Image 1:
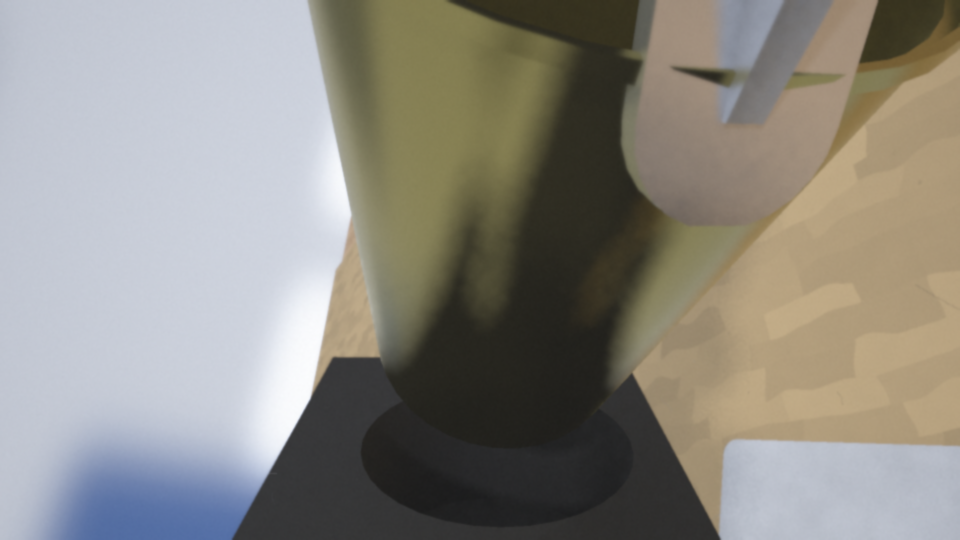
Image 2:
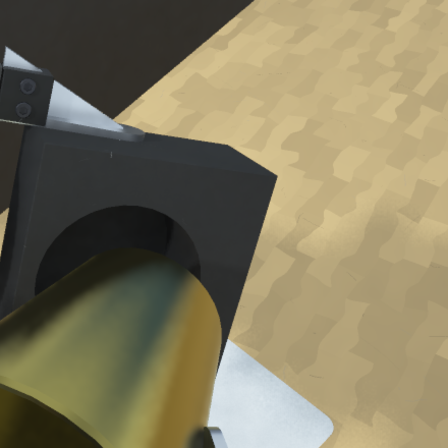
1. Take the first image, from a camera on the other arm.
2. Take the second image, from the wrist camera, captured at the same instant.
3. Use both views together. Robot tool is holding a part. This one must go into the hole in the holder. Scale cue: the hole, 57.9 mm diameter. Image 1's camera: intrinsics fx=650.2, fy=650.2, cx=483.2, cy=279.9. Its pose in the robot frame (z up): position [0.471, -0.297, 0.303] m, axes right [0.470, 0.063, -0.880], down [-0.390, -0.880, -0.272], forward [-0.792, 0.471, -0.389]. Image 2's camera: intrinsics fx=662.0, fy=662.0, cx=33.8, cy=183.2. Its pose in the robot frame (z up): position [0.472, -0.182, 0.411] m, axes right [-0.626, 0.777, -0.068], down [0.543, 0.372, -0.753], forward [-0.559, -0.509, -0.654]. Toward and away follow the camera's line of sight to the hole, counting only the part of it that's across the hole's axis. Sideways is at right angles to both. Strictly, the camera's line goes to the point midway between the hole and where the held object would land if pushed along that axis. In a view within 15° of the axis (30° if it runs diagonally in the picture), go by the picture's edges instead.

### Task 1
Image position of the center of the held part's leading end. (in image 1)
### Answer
x=498, y=336
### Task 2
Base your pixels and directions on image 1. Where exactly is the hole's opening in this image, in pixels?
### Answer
x=496, y=440
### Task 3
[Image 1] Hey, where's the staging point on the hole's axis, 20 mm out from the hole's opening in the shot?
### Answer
x=498, y=354
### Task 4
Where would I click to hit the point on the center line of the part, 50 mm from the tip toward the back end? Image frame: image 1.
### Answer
x=551, y=146
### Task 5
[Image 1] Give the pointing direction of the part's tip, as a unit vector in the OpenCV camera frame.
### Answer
[-0.14, 0.62, 0.77]
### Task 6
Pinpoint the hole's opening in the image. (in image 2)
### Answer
x=119, y=285
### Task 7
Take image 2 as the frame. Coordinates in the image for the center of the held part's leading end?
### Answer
x=140, y=321
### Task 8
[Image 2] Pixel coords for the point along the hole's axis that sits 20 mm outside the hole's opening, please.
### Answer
x=136, y=315
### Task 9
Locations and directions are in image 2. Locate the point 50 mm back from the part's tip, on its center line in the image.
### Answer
x=74, y=422
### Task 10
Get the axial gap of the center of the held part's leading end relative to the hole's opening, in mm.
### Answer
24.1 mm
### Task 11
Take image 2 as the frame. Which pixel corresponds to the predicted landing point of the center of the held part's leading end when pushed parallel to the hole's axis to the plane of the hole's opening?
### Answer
x=118, y=285
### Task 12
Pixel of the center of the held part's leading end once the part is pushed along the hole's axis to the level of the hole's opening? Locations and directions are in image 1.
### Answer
x=496, y=441
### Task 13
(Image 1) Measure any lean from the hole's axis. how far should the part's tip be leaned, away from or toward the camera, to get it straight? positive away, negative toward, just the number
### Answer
-34.4°
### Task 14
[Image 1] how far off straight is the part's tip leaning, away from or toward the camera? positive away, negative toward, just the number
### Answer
+34.4°
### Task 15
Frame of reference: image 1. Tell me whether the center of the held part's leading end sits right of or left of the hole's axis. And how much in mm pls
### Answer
0.0 mm
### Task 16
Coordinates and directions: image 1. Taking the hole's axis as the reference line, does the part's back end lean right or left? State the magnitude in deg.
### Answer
right, 8.3 degrees
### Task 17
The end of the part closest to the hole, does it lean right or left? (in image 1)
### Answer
It leans left.
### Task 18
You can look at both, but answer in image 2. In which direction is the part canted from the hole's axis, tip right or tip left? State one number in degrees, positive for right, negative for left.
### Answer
+30.9
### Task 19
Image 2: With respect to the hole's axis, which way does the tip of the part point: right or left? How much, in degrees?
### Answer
right, 30.9 degrees
